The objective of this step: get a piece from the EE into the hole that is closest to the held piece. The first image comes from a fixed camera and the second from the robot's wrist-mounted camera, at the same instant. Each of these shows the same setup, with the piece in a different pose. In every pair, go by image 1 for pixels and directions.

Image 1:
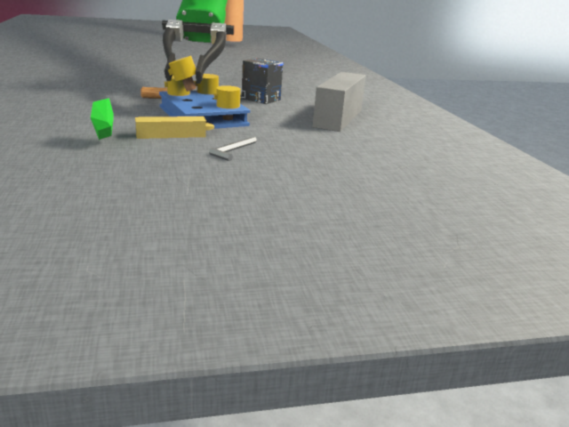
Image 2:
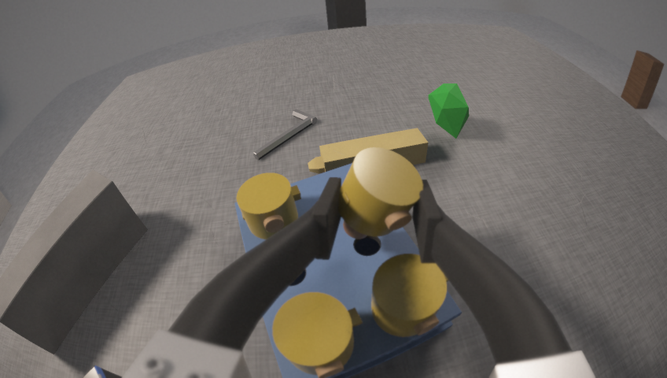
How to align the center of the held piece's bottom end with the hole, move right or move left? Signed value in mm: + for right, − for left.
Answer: -5
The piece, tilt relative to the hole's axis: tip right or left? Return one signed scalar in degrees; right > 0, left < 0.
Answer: 21
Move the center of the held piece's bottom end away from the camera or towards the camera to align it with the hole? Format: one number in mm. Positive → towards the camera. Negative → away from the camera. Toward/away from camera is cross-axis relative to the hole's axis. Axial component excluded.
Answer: -1
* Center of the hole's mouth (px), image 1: (187, 100)
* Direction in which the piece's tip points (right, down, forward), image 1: [0.30, 0.88, 0.37]

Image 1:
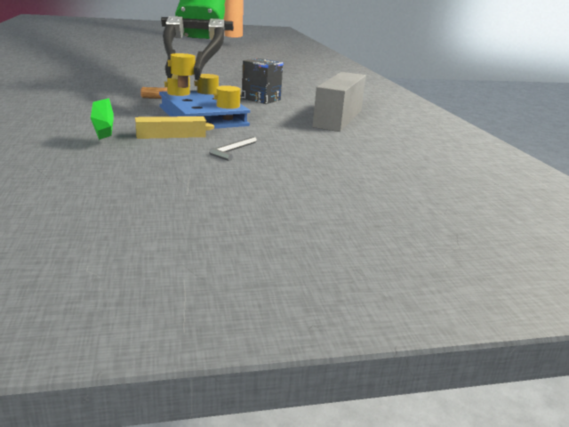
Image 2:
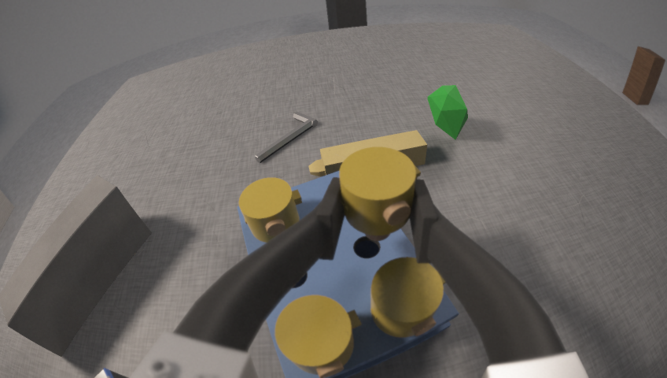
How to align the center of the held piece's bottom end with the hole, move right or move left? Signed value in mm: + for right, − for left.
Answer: 5
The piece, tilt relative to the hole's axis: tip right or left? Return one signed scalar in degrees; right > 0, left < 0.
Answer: -1
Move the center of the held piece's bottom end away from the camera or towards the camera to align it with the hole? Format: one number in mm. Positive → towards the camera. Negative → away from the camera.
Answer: 2
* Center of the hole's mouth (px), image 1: (187, 100)
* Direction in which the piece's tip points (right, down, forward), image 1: [-0.08, 0.91, 0.42]
